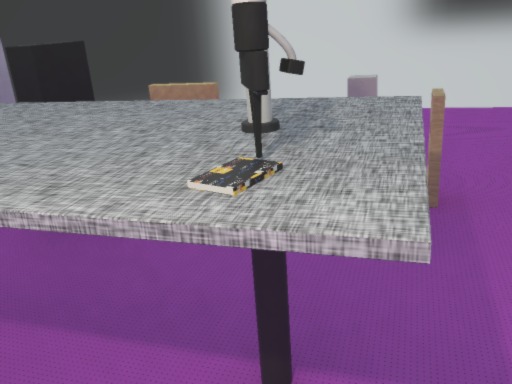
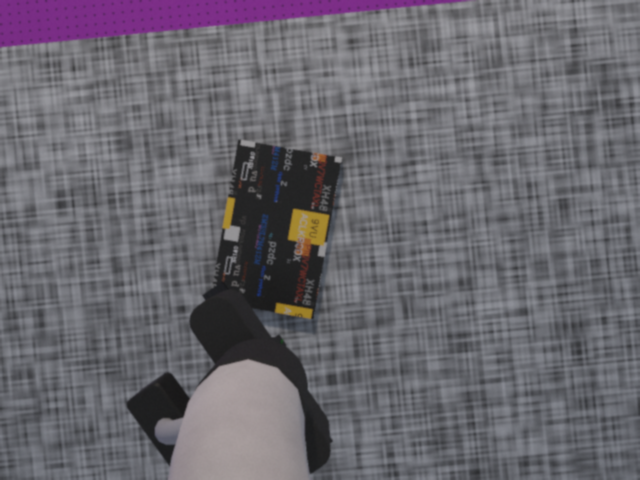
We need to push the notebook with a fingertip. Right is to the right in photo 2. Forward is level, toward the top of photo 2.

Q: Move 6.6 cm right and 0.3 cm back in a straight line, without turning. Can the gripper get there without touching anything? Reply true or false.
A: true
